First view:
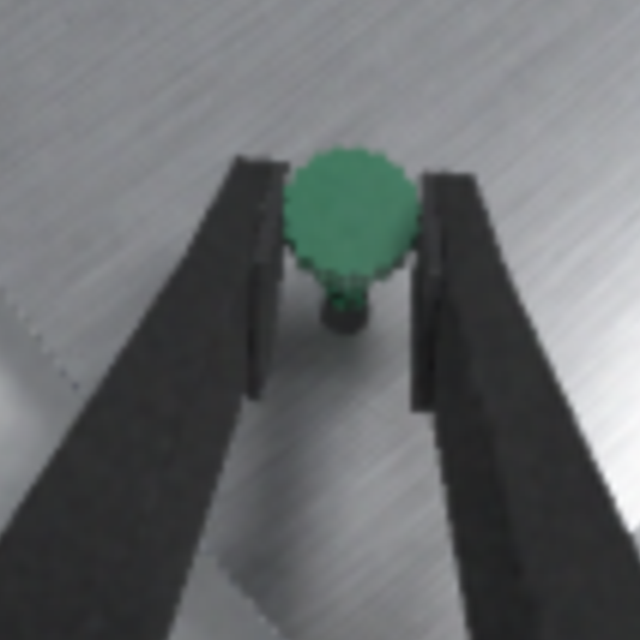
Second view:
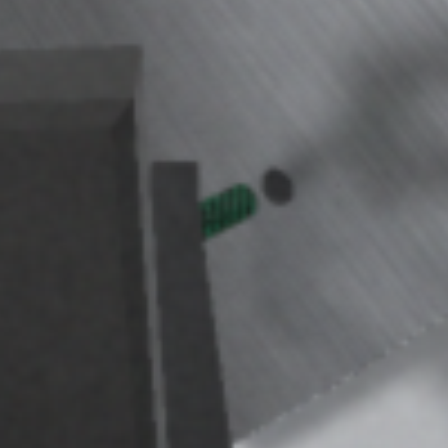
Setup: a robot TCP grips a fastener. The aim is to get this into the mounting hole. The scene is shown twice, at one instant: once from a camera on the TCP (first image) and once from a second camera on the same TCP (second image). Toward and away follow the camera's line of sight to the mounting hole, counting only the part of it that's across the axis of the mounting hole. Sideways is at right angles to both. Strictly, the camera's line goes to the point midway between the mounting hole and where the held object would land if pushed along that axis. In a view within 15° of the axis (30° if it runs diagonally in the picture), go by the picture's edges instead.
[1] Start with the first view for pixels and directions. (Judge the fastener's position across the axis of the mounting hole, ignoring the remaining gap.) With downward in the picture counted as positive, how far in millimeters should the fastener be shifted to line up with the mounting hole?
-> +1.3 mm
